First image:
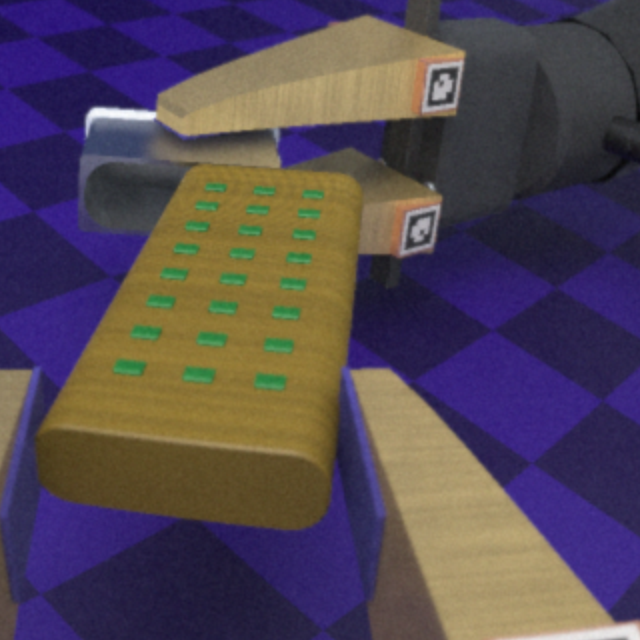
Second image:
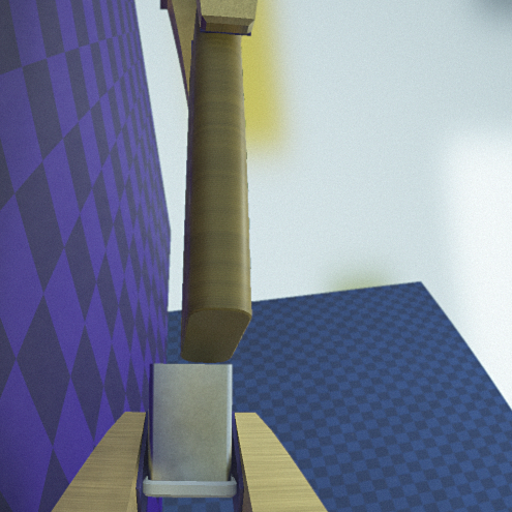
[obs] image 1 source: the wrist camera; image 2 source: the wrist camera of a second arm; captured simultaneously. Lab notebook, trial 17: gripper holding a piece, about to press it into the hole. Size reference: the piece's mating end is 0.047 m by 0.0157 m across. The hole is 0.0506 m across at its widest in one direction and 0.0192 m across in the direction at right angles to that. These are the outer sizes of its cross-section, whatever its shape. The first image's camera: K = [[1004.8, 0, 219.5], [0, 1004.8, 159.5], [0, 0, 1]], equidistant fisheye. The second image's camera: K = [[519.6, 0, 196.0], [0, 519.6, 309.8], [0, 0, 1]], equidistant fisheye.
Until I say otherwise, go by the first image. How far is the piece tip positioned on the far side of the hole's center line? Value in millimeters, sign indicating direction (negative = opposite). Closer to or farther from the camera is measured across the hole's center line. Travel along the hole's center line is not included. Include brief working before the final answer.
The first image: tip at (271, 196), hole at (179, 200)
The second image: tip at (211, 340), hole at (191, 369)
Let g be the gap along the axis, d the offset away from the first image's camera, and s the offset to the right in the first image
s ≈ 24.2 mm
In the first image it looks -1.6 mm out along the axis: 0.4 g + 0.91 d - 0.11 s = -1.6
In the second image it looks 8.0 mm out along the axis: 1.0 g + 0.01 d + 0.06 s = 8.0
Solving: g = 6.6 mm, d = -1.7 mm
So: -1.7
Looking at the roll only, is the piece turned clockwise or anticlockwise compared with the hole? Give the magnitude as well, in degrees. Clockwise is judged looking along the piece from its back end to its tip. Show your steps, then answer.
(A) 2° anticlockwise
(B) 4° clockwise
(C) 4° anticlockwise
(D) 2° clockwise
Across its tip, its midline runs from (184, 190) to (361, 202)
Matched to the hole, that would run from (184, 184) to (360, 209)
So it's rolled about 4° anticlockwise
So: C
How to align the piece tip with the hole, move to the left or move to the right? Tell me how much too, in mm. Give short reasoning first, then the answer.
Tip at (271, 196), hole at (179, 200)
Gap along the axis ≈ 6.7 mm
Pushed straight in, it lands at (270, 186)
Its miss has a component of 91.5 px to the right
Scale that way ≈ 3.79 px/mm
Offset = 91.5 / 3.79 = 24.1 mm
So: Left, 24.1 mm
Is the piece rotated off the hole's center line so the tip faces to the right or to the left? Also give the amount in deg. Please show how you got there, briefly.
Tip at (271, 196)
50 mm back along its center line: (243, 282)
If it were straight, that would be at (289, 288)
The difference has a component of 45.0 px to the left
At about 4.7 px/mm, that's 45.0 / 4.7 = 9.6 mm
Its back end leans asin(9.6 / 50) = 11° that way, so its tip points to the right
So: Right, 11°
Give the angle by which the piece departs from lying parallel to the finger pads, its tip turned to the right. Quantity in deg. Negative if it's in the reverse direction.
11
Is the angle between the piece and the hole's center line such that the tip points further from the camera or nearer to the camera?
Further
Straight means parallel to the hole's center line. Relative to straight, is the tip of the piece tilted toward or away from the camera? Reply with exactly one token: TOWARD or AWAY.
AWAY
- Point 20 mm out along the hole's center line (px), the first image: (178, 232)
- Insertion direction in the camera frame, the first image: [-0.03, -0.36, 0.93]
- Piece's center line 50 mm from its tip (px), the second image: (212, 187)
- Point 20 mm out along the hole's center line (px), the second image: (192, 307)
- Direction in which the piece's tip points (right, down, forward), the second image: [-0.02, 0.93, -0.36]
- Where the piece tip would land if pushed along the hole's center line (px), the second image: (211, 365)
